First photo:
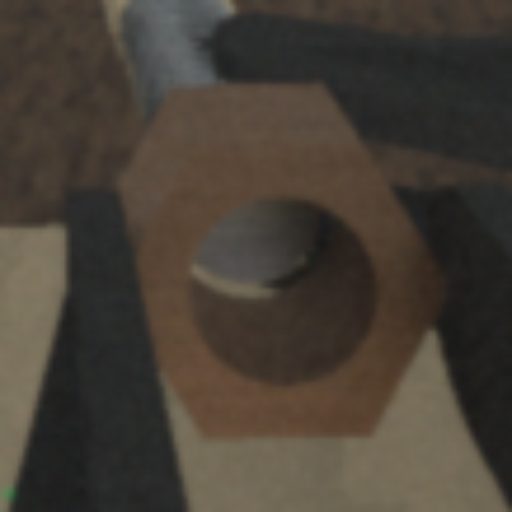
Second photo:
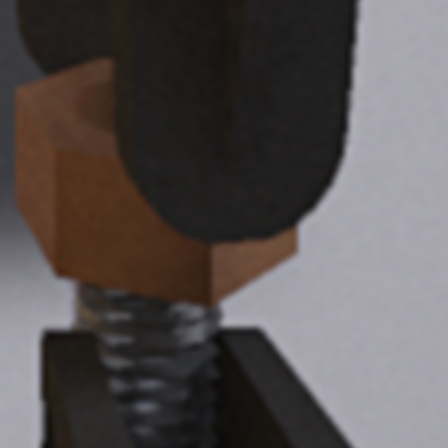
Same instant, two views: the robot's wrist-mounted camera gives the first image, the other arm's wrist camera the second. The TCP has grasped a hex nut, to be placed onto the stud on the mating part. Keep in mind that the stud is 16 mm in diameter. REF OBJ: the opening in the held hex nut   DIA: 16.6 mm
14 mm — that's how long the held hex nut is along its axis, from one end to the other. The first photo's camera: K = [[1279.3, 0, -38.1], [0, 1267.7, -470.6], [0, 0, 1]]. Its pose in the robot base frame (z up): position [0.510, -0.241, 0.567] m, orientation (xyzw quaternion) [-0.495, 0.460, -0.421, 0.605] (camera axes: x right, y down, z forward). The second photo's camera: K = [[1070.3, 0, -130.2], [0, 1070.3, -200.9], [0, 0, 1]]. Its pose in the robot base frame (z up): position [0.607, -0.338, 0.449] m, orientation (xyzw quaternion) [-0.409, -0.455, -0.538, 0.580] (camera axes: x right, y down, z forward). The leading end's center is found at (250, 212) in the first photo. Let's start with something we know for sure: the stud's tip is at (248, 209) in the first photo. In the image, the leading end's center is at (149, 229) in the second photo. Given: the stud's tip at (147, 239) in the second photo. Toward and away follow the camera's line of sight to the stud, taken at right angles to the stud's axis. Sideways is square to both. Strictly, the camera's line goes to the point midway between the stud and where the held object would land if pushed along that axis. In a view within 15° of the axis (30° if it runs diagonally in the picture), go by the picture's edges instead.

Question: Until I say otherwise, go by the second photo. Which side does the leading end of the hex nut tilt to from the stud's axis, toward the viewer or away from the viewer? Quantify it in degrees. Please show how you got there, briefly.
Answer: Leading end at (149, 229)
10 mm back along its center line: (151, 140)
If it were straight, that would be at (151, 140)
The difference has a component of 0.3 px toward the viewer
At about 4.0 px/mm, that's 0.3 / 4.0 = 0.1 mm
Its back end leans asin(0.1 / 10) = 1° that way, so its leading end points away from the viewer
So: Away, 1°
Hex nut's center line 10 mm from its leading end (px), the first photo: (273, 268)
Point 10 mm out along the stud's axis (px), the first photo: (270, 264)
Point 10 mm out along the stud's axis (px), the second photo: (149, 150)
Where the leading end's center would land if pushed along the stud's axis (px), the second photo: (149, 239)
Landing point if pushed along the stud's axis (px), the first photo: (247, 207)

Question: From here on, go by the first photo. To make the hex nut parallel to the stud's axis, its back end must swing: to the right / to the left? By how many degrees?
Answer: 0°
